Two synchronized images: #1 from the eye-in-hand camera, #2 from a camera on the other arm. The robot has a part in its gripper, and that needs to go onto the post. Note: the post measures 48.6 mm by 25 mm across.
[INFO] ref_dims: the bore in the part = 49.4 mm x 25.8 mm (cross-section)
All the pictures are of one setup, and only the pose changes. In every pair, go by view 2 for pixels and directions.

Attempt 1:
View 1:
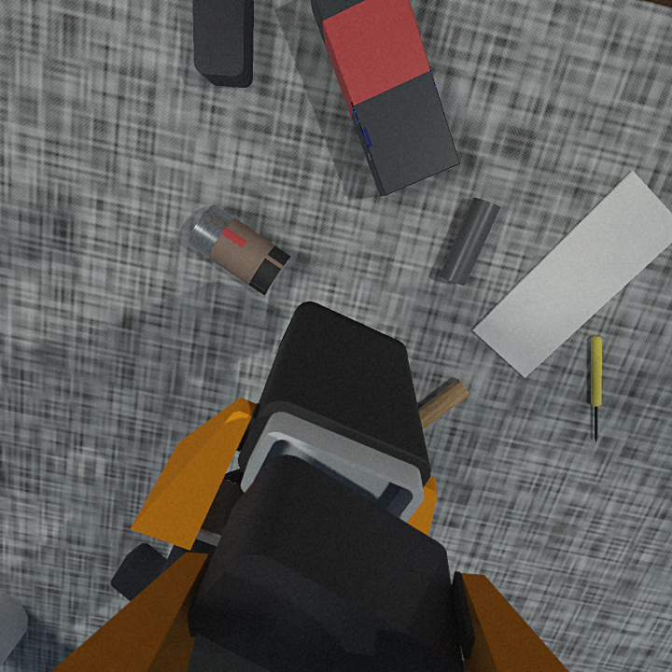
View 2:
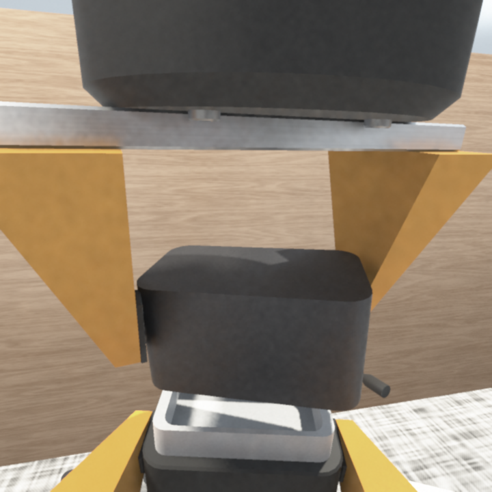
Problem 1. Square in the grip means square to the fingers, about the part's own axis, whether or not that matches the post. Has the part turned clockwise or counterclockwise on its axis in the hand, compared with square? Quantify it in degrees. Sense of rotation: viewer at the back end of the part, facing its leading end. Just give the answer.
Clockwise, 32°

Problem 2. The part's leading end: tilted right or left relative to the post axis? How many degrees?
Right, 3°

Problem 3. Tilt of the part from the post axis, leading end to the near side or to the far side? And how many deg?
0°

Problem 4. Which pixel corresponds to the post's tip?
x=244, y=395

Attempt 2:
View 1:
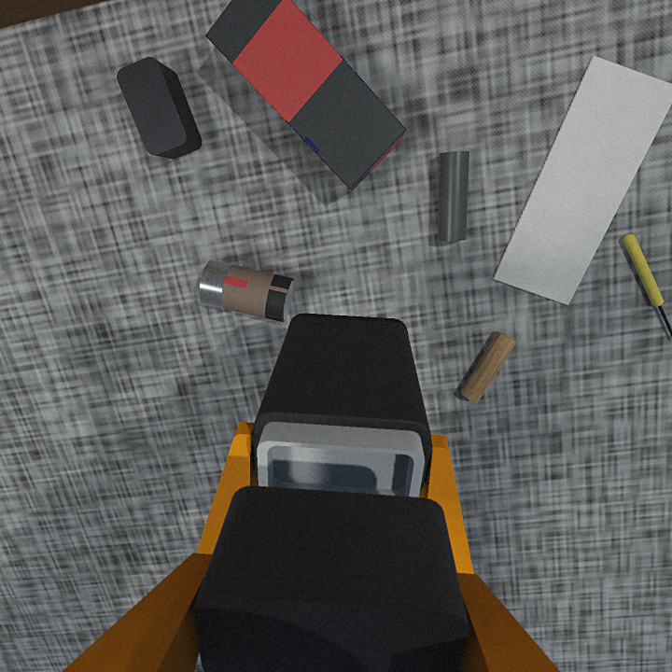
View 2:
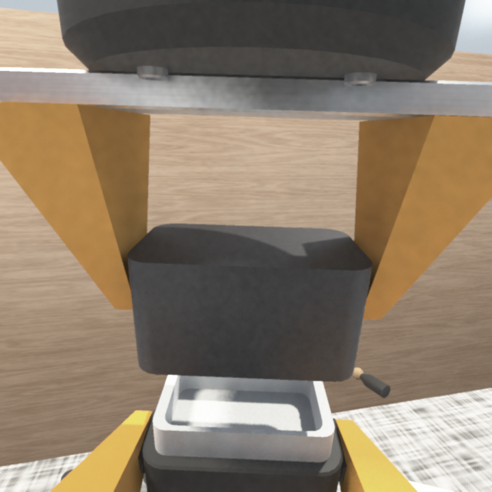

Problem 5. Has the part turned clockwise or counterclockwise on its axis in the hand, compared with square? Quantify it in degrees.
0°

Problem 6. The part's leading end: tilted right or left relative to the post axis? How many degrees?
0°

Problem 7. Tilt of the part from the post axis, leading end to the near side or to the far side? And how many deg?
0°

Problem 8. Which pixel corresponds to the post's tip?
x=244, y=395

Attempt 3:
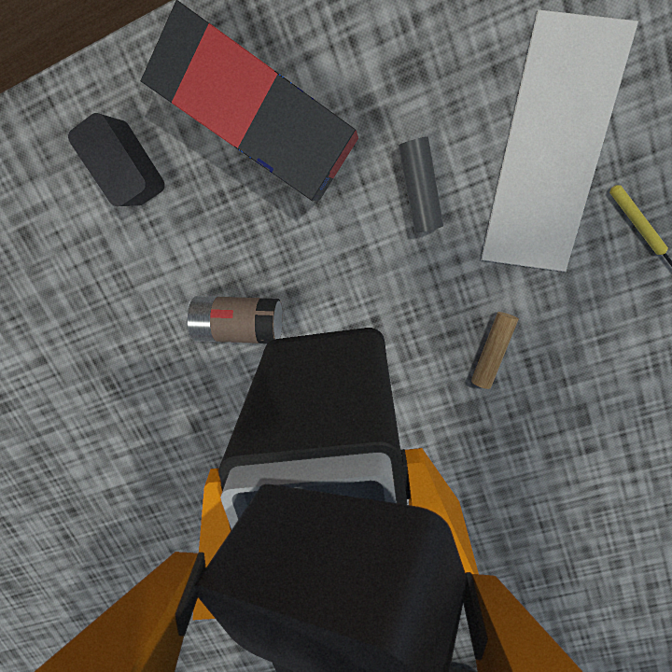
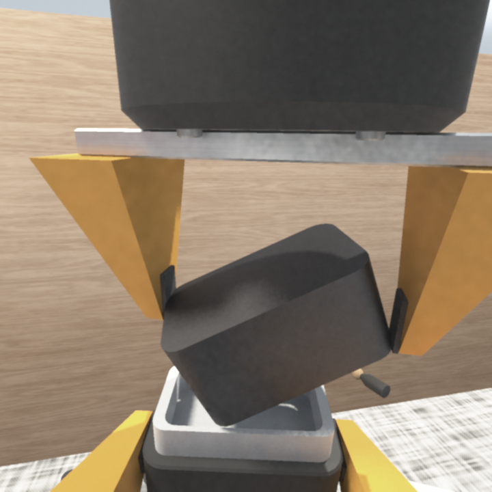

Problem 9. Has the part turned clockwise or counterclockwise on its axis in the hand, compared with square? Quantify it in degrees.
Counterclockwise, 23°

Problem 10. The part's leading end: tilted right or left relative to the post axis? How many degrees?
Right, 23°

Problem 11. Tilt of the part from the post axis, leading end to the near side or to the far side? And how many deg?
Far side, 10°

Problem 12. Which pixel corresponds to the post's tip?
x=244, y=395

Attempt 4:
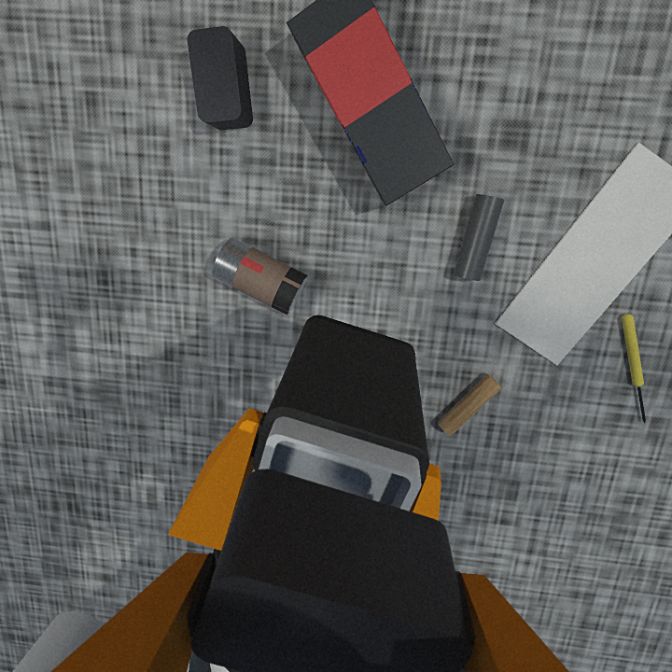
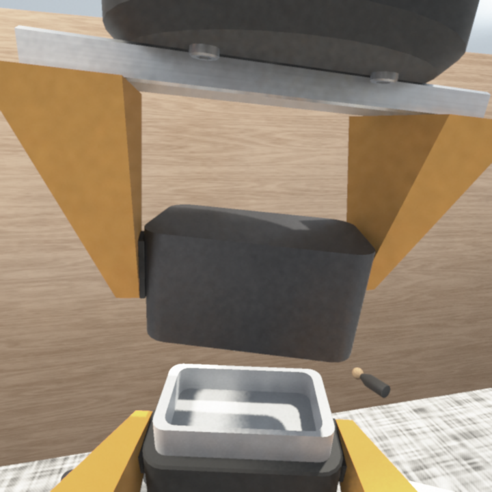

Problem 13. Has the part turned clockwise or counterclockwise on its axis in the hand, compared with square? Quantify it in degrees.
Clockwise, 17°

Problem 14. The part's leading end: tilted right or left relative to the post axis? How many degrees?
Left, 3°

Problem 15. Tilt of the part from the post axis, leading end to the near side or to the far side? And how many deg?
0°

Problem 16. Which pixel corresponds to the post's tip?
x=244, y=395

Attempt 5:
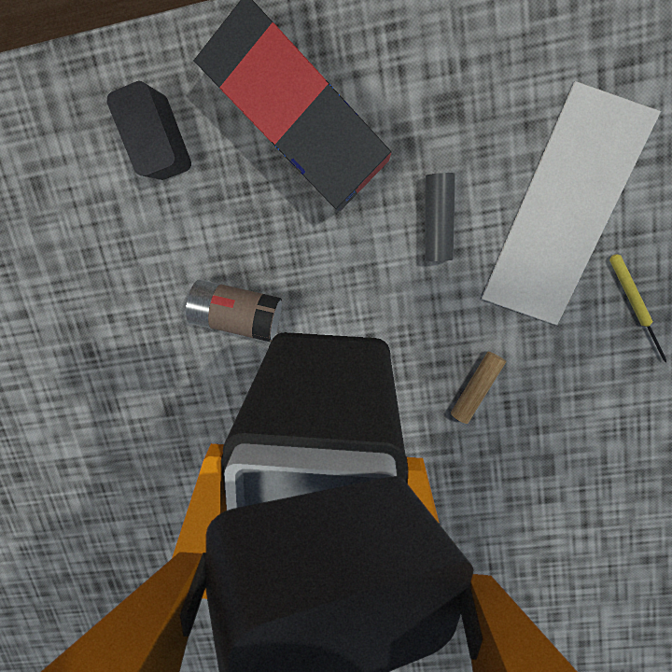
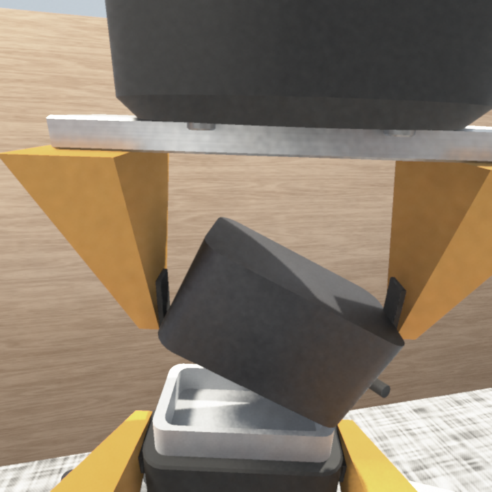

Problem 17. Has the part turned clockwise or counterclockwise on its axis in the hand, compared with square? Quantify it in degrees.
Clockwise, 4°

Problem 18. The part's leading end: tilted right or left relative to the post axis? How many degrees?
Left, 26°

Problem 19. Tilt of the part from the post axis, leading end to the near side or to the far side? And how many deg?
0°

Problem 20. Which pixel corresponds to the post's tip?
x=244, y=395
